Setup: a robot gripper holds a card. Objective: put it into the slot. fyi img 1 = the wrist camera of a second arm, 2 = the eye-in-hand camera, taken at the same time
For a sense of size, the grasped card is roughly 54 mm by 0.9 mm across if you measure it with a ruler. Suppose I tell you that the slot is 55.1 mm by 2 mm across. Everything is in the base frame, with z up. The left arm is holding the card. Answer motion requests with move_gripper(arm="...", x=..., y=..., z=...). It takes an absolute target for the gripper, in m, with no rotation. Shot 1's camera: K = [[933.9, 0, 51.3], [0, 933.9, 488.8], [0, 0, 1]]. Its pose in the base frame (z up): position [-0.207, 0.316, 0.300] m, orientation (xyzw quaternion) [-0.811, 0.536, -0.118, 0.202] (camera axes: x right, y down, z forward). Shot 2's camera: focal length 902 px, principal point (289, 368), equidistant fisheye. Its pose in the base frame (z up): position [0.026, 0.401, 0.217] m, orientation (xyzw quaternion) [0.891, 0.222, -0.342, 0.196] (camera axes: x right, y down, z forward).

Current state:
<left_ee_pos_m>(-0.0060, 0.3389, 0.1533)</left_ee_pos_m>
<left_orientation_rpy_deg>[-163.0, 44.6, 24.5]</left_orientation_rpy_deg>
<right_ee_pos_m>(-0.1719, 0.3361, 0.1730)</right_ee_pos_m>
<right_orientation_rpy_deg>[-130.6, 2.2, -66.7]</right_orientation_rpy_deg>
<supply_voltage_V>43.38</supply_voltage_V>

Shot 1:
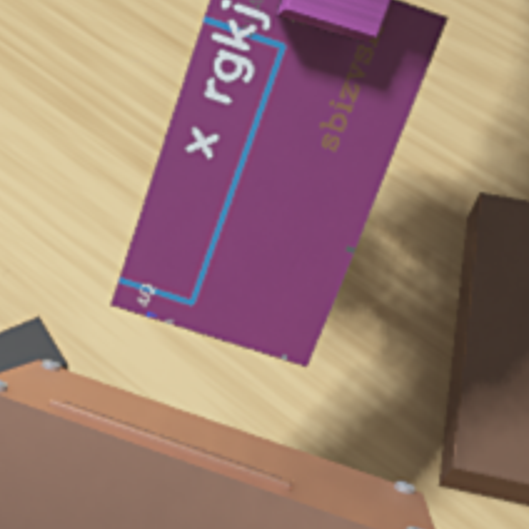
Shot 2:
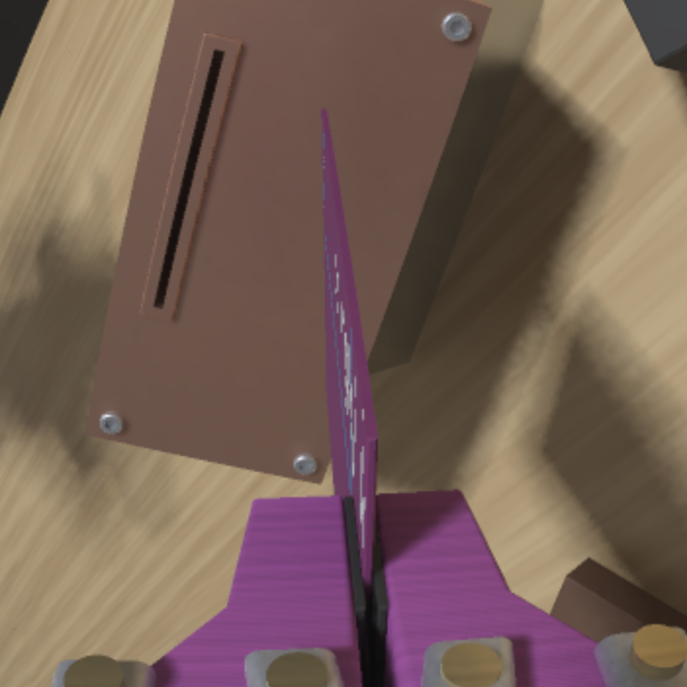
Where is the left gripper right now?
(-0.0060, 0.3389, 0.1533)
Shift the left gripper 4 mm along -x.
move_gripper(arm="left", x=-0.0100, y=0.3389, z=0.1533)
